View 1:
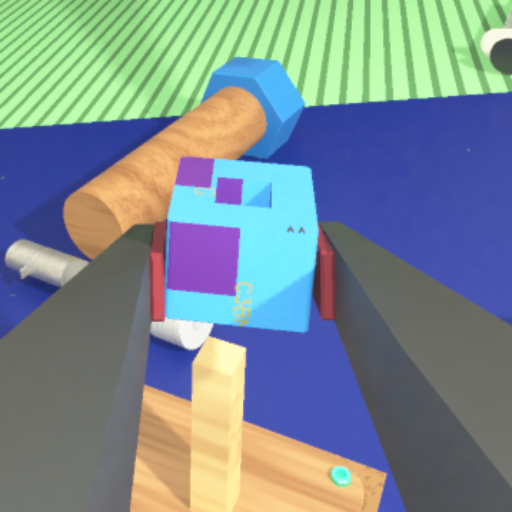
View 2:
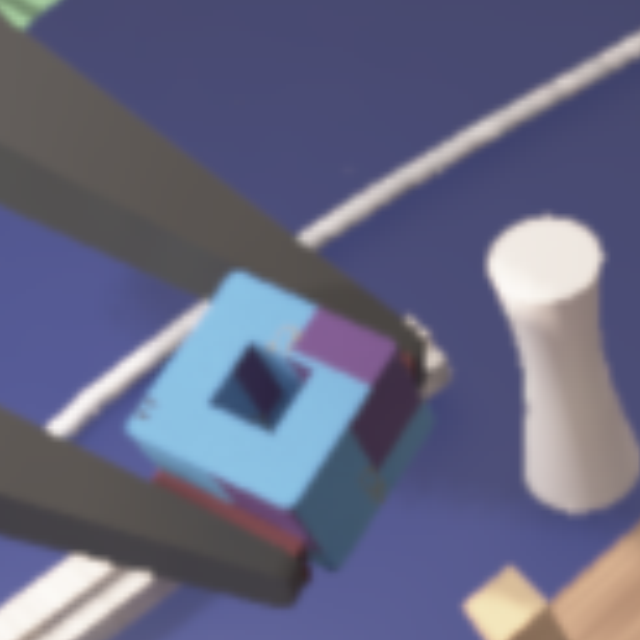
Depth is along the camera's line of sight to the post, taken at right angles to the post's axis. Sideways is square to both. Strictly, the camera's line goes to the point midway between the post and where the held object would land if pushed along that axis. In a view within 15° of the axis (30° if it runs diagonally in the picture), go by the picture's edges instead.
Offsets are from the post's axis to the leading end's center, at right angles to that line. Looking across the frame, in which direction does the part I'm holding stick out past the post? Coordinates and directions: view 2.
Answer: To the left.
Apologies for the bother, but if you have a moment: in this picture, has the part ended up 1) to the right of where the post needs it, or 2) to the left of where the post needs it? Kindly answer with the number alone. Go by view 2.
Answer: 2
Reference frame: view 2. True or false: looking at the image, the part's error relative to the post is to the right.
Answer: False
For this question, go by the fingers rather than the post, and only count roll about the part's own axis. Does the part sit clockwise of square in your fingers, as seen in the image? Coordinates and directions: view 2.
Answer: Yes
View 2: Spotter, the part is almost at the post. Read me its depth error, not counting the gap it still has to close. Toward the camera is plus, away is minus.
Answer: -12.3 mm
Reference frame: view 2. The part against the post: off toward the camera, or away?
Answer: away
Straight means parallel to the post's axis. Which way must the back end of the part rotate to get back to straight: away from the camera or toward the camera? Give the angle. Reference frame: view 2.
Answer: Away from the camera, 4.8°
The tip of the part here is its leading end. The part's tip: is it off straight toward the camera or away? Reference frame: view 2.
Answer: Away, by 4.8°.
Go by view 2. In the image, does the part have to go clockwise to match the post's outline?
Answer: Yes.
